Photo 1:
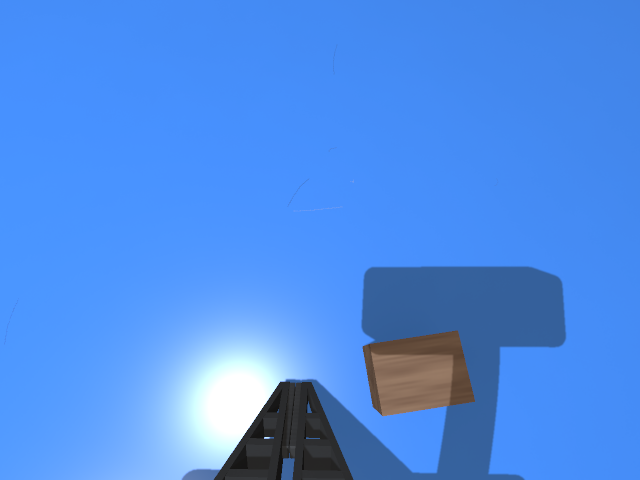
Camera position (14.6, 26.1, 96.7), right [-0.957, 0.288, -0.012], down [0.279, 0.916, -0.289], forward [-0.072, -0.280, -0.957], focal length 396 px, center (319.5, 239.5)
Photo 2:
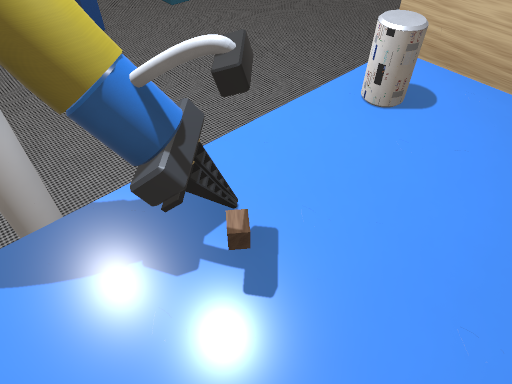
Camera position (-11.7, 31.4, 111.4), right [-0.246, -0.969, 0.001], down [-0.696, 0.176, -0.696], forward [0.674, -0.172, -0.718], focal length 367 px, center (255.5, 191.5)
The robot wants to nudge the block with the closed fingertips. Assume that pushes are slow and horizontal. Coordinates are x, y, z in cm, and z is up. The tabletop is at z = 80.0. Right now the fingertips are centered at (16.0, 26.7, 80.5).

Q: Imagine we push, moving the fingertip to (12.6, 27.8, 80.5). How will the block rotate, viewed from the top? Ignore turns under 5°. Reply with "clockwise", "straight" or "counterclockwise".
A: counterclockwise
